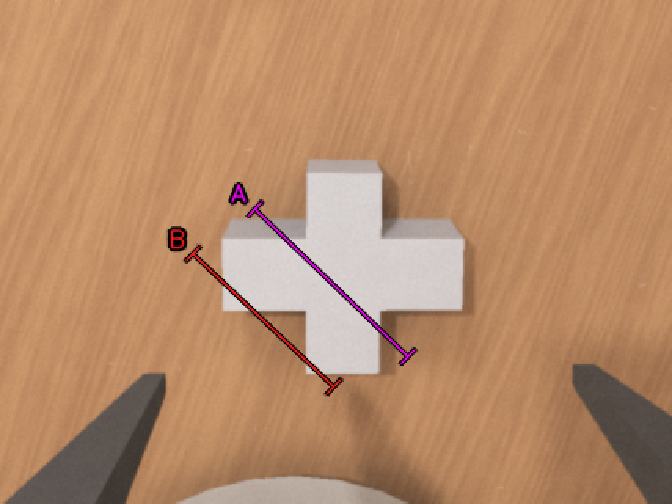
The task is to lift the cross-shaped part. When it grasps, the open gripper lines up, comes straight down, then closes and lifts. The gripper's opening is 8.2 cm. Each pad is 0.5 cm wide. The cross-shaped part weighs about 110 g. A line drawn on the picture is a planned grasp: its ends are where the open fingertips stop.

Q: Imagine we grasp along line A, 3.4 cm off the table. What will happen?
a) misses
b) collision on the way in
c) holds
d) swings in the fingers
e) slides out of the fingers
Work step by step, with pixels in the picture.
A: Open fingertips: (254, 209) and (407, 356)
Way in: clear.
Between the pads: nothing. They close 0.3 cm short of it.
Answer: a
